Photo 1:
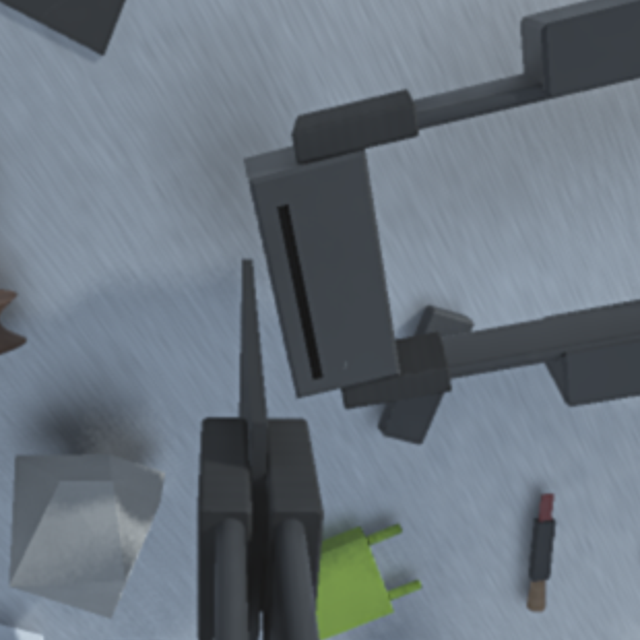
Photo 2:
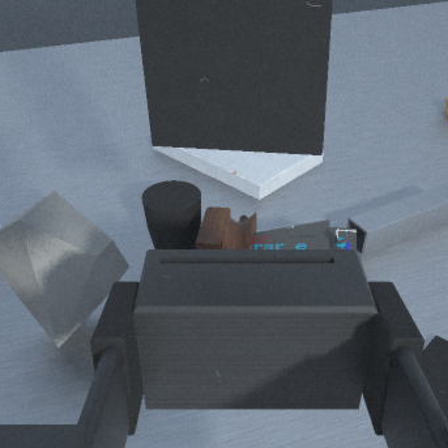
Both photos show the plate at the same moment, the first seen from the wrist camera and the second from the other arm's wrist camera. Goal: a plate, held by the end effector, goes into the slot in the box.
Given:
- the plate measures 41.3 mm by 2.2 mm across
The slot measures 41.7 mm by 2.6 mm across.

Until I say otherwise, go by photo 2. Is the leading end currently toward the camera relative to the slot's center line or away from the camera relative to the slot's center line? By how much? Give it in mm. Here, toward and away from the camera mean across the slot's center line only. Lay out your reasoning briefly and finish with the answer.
Photo 2: leading end at (235, 149), slot at (247, 260)
Photo 1: leading end at (245, 355), slot at (301, 296)
Let g be the gap along the axis, d the offset away from photo 2's camera, and s the offset to the right in photo 2
s ≈ -3.2 mm
In photo 2 it looks 26.1 mm out along the axis: 0.85 g + 0.52 d + 0.01 s = 26.1
In photo 1 it looks -15.1 mm across the axis (right is positive): -0.99 d + 0.14 s = -15.1
Solving: g = 21.7 mm, d = 14.8 mm
Answer: away, 14.8 mm

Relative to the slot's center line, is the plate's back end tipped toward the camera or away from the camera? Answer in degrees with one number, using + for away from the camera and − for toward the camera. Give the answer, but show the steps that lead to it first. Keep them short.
Leading end at (235, 149)
30 mm back along its center line: (231, 5)
If it were straight, that would be at (235, 6)
The difference has a component of 0.8 px away from the camera
At about 0.88 px/mm, that's 0.8 / 0.88 = 0.9 mm
Its back end leans asin(0.9 / 30) = 2° that way, so its leading end points toward the camera
Answer: 2

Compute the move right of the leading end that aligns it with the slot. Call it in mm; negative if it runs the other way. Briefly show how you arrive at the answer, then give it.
Leading end at (235, 149), slot at (247, 260)
Gap along the axis ≈ 21.5 mm
Pushed straight in, it lands at (234, 230)
Its miss has a component of 12.8 px left
Scale that way ≈ 3.98 px/mm
Offset = 12.8 / 3.98 = 3.2 mm
Answer: 3.2

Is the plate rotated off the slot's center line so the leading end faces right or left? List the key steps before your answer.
Leading end at (235, 149)
30 mm back along its center line: (231, 5)
If it were straight, that would be at (235, 6)
The difference has a component of 4.9 px left
At about 4.86 px/mm, that's 4.9 / 4.86 = 1.0 mm
Its back end leans asin(1.0 / 30) = 2° that way, so its leading end points right
Answer: right

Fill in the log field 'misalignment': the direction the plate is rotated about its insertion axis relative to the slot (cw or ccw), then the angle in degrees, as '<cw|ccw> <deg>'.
cw 14

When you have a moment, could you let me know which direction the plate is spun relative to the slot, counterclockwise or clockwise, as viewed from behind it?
Clockwise
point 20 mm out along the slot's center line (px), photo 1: (310, 323)
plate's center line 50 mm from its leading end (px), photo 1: (251, 471)
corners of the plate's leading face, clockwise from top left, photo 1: (241, 258), (252, 258), (247, 442), (238, 442)
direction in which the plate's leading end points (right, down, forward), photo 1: [0.00, -0.52, 0.86]
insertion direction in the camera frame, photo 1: [-0.02, -0.48, 0.88]
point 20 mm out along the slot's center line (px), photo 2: (248, 181)
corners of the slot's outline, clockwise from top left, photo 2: (161, 257), (333, 257), (334, 263), (160, 263)
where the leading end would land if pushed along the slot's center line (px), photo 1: (241, 323)

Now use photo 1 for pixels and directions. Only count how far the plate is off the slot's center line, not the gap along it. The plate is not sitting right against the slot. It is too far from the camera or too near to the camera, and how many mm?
Too far from the camera, by 2.9 mm.

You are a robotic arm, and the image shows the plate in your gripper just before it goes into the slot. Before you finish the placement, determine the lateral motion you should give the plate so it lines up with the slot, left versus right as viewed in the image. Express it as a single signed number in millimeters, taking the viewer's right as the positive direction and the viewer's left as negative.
+14.9 mm

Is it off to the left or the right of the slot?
left
